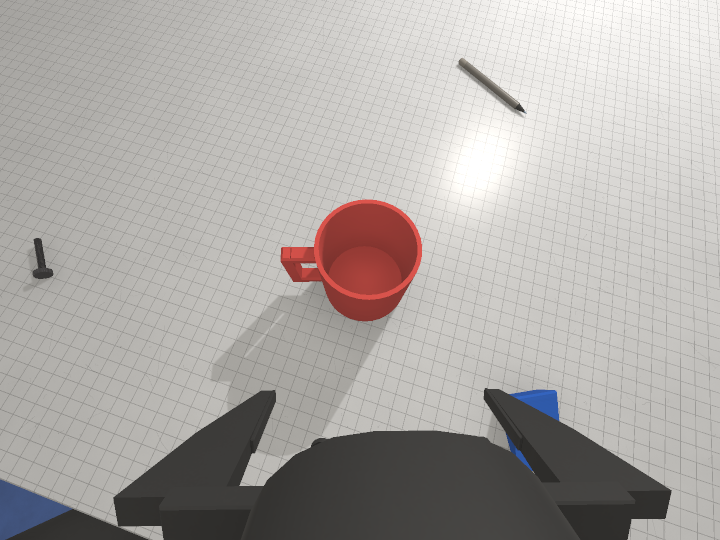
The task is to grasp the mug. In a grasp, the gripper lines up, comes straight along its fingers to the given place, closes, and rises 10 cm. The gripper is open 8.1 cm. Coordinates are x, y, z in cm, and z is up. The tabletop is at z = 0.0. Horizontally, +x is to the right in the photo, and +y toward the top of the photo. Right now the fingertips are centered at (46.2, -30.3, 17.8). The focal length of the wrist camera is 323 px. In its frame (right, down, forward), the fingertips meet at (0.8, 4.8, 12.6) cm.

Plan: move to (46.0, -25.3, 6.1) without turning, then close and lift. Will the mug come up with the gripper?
No.
